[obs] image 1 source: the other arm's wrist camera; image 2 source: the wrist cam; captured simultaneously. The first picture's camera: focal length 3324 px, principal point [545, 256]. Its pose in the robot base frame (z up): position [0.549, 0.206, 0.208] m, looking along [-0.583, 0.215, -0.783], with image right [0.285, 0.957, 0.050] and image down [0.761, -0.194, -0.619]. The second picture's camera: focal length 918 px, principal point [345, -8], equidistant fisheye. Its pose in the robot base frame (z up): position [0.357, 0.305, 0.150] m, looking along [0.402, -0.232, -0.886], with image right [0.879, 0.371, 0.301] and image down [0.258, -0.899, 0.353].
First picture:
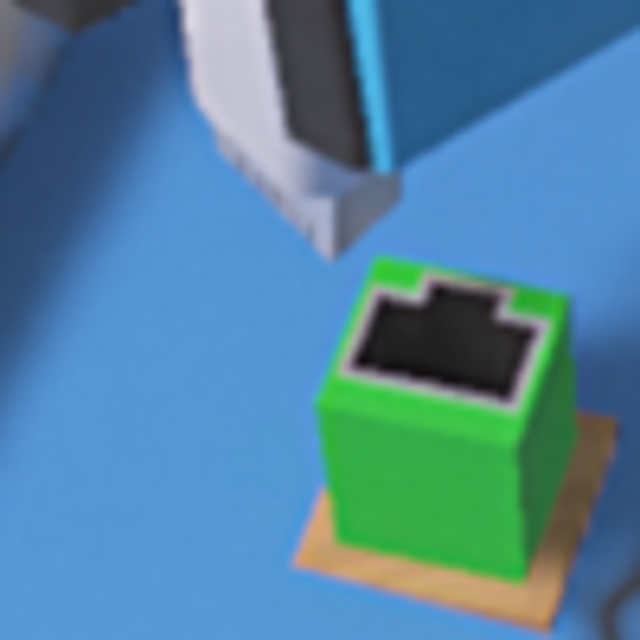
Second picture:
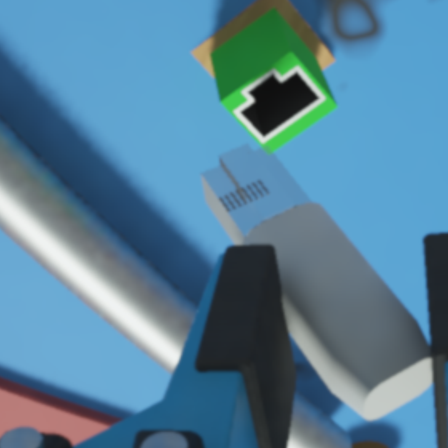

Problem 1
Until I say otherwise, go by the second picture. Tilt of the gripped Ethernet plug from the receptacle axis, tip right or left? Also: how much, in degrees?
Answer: Left, 17°
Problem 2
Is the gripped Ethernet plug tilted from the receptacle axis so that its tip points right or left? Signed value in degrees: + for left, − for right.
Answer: 17
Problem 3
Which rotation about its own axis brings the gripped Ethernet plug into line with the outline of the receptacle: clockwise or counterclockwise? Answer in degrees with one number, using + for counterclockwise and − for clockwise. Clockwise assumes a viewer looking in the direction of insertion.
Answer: 29
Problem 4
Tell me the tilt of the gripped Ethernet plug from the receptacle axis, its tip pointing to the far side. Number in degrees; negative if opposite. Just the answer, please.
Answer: -13
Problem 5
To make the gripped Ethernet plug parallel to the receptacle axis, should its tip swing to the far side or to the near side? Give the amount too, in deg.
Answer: Far side, 13°
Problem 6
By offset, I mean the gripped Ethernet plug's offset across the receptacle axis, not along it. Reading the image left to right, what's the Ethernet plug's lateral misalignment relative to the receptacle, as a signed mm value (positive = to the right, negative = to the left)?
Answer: -10 mm
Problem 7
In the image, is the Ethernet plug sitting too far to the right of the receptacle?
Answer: No
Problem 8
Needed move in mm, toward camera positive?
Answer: 2 mm
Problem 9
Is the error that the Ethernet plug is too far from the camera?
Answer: Yes
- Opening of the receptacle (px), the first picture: [444, 348]
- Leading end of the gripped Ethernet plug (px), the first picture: [309, 176]
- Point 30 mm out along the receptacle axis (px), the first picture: [415, 58]
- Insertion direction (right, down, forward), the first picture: [0.04, 0.64, 0.77]
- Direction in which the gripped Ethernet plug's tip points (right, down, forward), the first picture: [-0.06, 0.33, 0.94]
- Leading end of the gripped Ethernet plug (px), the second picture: [235, 172]
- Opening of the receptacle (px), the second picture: [279, 105]
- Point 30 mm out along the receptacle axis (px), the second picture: [315, 213]
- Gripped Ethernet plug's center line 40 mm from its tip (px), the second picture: [376, 359]
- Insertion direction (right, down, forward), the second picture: [-0.23, -0.41, 0.88]
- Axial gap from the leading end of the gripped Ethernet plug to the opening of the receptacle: 13 mm
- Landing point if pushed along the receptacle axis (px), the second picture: [225, 127]
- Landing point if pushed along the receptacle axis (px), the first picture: [326, 296]
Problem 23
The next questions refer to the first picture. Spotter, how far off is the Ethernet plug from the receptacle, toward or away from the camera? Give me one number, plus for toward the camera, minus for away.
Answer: -6 mm
